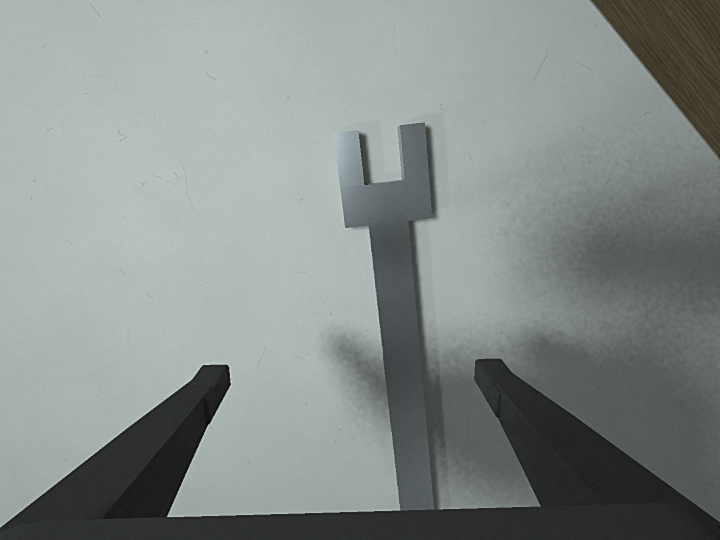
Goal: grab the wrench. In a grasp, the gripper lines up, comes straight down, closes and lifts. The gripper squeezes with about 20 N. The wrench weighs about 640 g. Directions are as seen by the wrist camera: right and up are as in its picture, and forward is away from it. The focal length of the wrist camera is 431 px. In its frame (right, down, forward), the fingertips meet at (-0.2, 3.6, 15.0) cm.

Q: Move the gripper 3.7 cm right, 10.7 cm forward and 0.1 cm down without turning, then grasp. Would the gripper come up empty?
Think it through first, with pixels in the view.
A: Open fingertips: (347, 333) and (489, 330)
Their height above the table: 0.6 cm
Way in: clear.
The fingers overlap it by 0.7 cm from their tips.
Width at the pads: 2.2 cm
Once gripped, the pads press on it about 5° from head-on.
Weight: about 640 g
Center of mass: (398, 334), 0.1 cm horizontally from the middle of where it's gripped
The pads can hold that.
Answer: No
